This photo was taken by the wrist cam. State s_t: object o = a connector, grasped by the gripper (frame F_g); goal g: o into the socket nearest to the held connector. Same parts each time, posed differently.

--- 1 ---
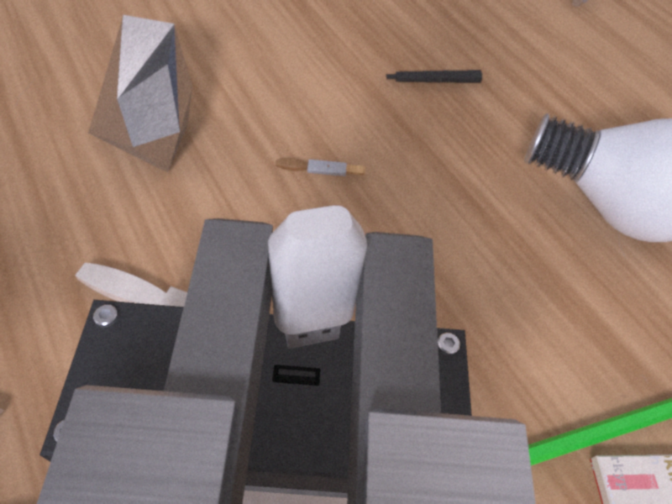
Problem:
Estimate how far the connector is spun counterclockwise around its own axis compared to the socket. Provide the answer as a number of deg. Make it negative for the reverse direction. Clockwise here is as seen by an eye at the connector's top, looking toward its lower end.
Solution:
+17
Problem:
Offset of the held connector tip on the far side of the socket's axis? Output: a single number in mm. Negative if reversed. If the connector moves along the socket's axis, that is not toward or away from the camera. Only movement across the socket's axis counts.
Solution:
+1
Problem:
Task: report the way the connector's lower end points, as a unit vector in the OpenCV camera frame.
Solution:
[-0.06, 0.55, 0.83]

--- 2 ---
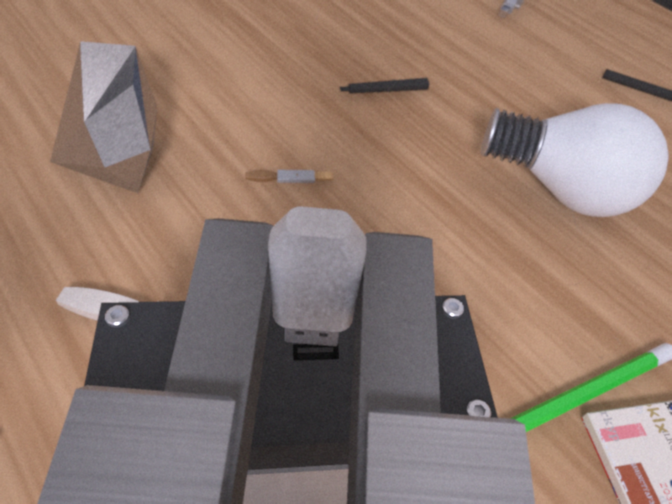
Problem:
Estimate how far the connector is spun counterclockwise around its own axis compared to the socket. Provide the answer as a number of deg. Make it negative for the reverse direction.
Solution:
-8
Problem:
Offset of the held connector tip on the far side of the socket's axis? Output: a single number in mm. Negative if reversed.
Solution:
-7
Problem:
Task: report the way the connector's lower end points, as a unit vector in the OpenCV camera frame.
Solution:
[-0.06, 0.55, 0.83]

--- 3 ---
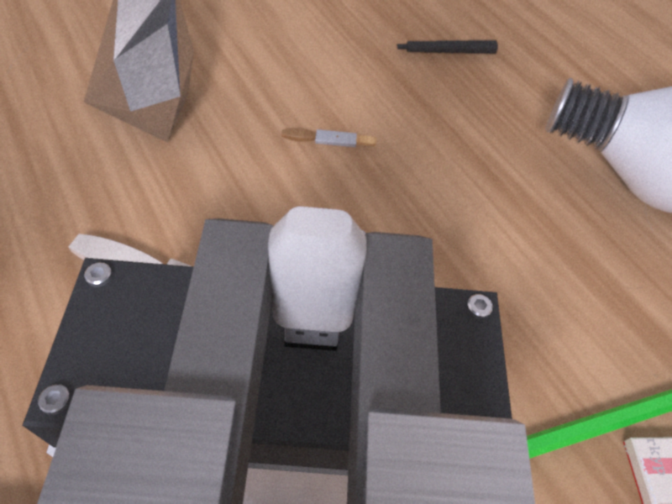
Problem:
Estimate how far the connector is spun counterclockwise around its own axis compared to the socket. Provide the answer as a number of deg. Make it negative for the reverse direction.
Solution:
0
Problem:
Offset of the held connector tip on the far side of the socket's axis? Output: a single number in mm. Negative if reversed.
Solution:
0
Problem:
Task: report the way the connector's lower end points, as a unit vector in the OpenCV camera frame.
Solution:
[-0.06, 0.55, 0.83]
